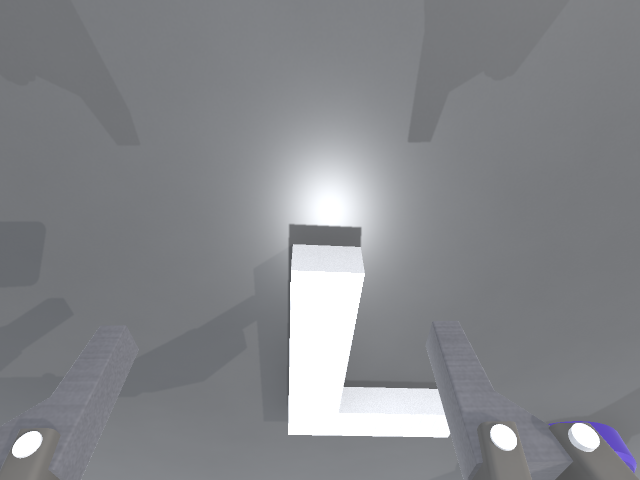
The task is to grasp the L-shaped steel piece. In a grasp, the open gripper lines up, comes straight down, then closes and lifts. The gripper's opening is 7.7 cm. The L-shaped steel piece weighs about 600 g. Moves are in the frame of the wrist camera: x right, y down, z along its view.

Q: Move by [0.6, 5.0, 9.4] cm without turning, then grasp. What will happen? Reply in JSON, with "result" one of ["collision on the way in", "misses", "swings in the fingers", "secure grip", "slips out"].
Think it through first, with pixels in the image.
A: Open fingertips: [237, 386] and [386, 384]
Their height above the table: 0.8 cm
Way in: clear.
The fingers overlap it by 0.7 cm from their tips.
Width at the pads: 2.7 cm
Once gripped, the pads press on it head-on.
Weight: about 600 g
Center of mass: [346, 379], 1.7 cm horizontally from the middle of where it's gripped
The pads can hold that.
Answer: {"result": "secure grip"}

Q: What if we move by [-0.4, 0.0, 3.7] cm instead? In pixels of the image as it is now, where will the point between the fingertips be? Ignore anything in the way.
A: [281, 309]

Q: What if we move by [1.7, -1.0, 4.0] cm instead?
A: [338, 280]
